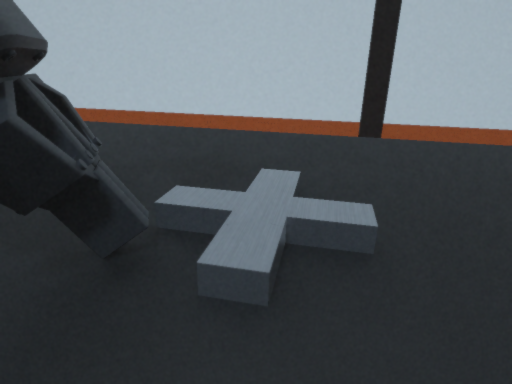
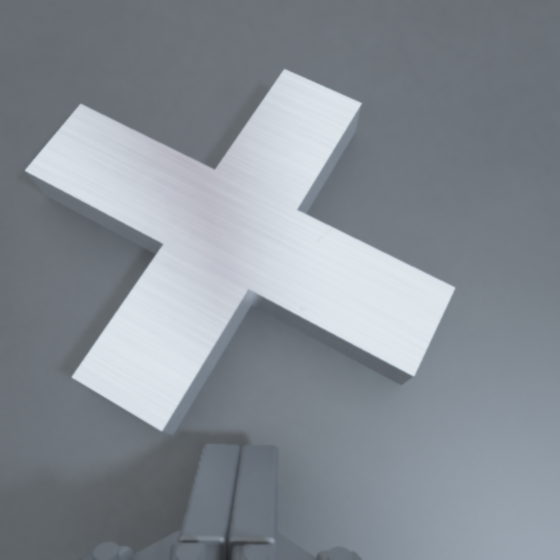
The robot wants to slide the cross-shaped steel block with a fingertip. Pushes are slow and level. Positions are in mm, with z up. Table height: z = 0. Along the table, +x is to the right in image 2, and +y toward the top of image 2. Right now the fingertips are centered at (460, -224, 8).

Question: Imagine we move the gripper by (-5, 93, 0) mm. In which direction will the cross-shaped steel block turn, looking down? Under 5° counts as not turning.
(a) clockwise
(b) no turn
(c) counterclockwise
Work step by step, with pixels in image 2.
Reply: The push goes from (241, 489) to (231, 181).
In image 2, it goes mostly up.
The center of mass is at (233, 237).
The push's line passes through the center of mass.
Pushing up, through the center of mass, slides it with almost no turn.
Answer: b
